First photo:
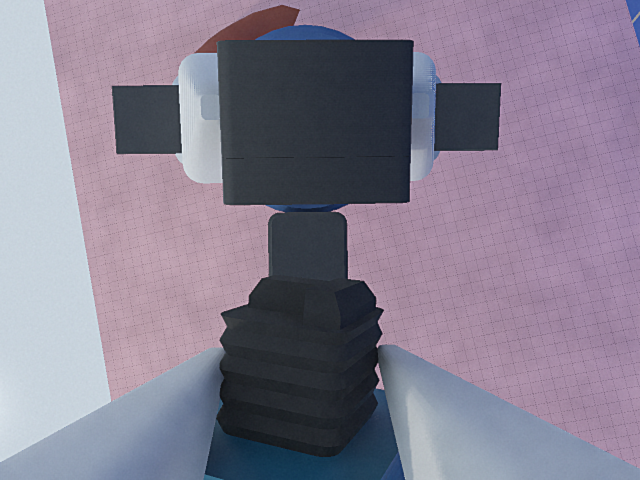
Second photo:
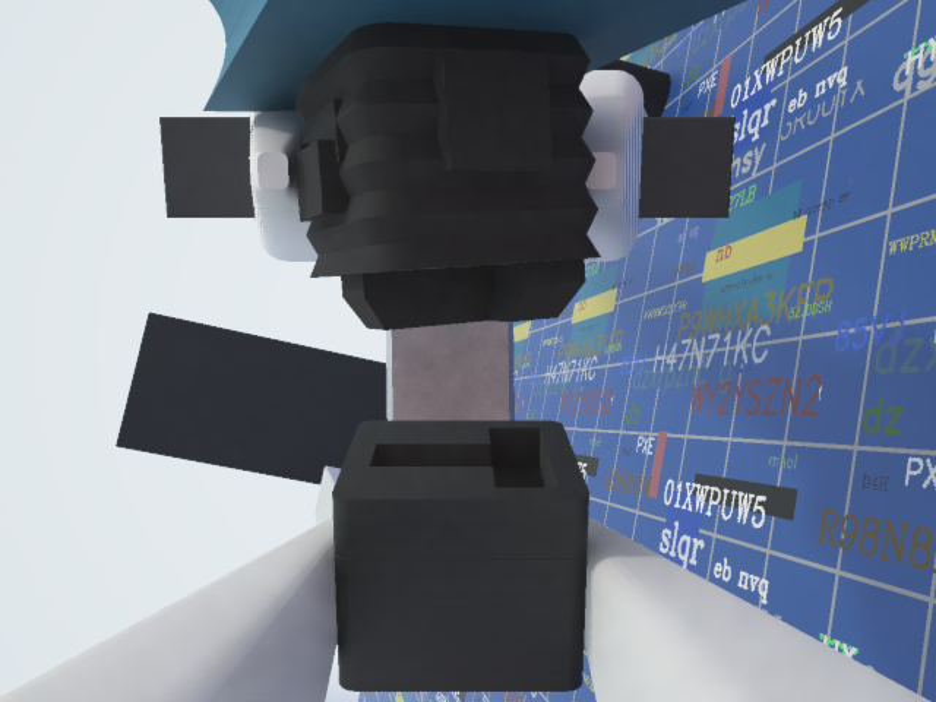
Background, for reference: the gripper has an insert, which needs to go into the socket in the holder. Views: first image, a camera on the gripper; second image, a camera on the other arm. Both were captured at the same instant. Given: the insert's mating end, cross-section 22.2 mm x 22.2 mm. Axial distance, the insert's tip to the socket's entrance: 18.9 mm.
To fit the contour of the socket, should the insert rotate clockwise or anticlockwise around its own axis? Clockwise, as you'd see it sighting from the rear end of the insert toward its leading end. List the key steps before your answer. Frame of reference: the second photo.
Across its leading end, its midline runs from (375, 329) to (519, 316)
Matched to the socket, that would run from (372, 327) to (528, 317)
So it's rolled about 24° anticlockwise
Answer: Clockwise

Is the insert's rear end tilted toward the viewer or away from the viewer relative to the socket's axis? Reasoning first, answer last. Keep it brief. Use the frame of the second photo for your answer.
If it were straight, the insert would be seen about 79° from end-on
It's seen about 87° from end-on
Its rear end leans 87 - 79 = 8° away from the viewer, so its leading end points toward the viewer
Answer: Away

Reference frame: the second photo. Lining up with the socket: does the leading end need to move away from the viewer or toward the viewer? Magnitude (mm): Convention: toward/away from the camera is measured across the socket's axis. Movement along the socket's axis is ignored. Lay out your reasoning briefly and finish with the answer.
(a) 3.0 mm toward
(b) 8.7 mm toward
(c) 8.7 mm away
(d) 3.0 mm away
Leading end at (450, 322), socket at (460, 454)
Gap along the axis ≈ 18.9 mm
Pushed straight in, it lands at (450, 479)
Its miss has a component of 25.0 px toward the viewer
Scale that way ≈ 2.89 px/mm
Offset = 25.0 / 2.89 = 8.7 mm
Answer: c

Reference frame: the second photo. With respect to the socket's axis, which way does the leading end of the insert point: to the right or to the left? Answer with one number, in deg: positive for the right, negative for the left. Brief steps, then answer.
Leading end at (450, 322)
30 mm back along its center line: (431, 50)
If it were straight, that would be at (449, 42)
The difference has a component of 18.6 px to the left
At about 9.29 px/mm, that's 18.6 / 9.29 = 2.0 mm
Its rear end leans asin(2.0 / 30) = 4° that way, so its leading end points to the right
Answer: 4
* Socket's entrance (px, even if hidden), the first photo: (314, 192)
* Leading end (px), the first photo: (308, 281)
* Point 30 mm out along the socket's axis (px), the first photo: (316, 350)
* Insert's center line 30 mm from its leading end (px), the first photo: (300, 427)
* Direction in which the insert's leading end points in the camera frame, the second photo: [0.07, 0.99, 0.09]
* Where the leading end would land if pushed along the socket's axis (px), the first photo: (307, 186)

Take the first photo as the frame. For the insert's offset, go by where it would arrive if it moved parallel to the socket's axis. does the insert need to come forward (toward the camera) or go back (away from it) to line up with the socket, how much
forward, 8.6 mm

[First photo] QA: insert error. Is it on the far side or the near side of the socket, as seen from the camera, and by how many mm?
Far side, 8.6 mm
